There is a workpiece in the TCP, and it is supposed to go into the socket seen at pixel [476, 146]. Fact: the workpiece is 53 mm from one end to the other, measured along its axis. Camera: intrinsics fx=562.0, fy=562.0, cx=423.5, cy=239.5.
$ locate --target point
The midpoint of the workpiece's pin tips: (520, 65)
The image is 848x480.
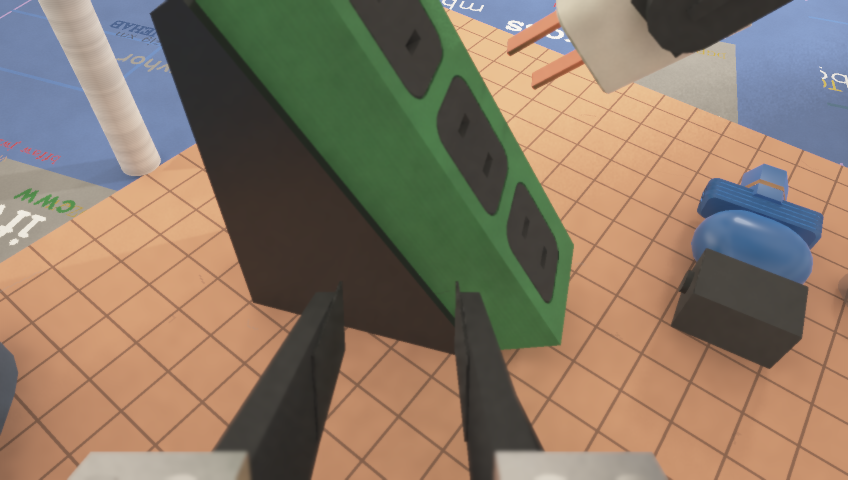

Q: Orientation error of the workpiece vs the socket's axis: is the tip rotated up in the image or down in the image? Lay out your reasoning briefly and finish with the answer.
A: Tip at (520, 65)
30 mm back along its center line: (626, 6)
If it were straight, that would be at (632, 23)
The difference has a component of 18.3 px up in the image
At about 4.21 px/mm, that's 18.3 / 4.21 = 4.3 mm
Its tail end leans asin(4.3 / 30) = 8° that way, so its tip points down in the image
=> Down
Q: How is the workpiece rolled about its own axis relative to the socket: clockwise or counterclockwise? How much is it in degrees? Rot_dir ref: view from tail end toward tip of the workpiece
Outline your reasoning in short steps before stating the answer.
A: Across its tip, its midline runs from (506, 46) to (533, 83)
Matched to the socket, that would run from (506, 44) to (533, 85)
So it's rolled about 6° counterclockwise
=> 6° counterclockwise
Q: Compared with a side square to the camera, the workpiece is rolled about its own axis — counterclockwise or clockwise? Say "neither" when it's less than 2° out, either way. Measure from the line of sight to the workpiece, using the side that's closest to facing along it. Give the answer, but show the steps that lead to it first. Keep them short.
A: Across its tip, its midline runs from (506, 46) to (533, 83)
Square to the camera, that would run from (508, 41) to (532, 88)
So it's rolled about 29° counterclockwise
=> Counterclockwise
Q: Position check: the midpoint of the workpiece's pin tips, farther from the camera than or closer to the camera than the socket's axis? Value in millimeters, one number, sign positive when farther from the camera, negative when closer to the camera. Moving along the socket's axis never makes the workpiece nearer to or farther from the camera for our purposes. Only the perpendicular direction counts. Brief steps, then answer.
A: Tip at (520, 65), socket at (476, 146)
Gap along the axis ≈ 6.6 mm
Pushed straight in, it lands at (499, 73)
Its miss has a component of 43.0 px farther from the camera
Scale that way ≈ 1.54 px/mm
Offset = 43.0 / 1.54 = 27.9 mm
=> 27.9
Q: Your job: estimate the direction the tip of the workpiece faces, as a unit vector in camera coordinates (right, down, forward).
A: [-0.77, 0.31, 0.56]
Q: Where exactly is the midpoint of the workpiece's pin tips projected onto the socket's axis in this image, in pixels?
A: (500, 138)
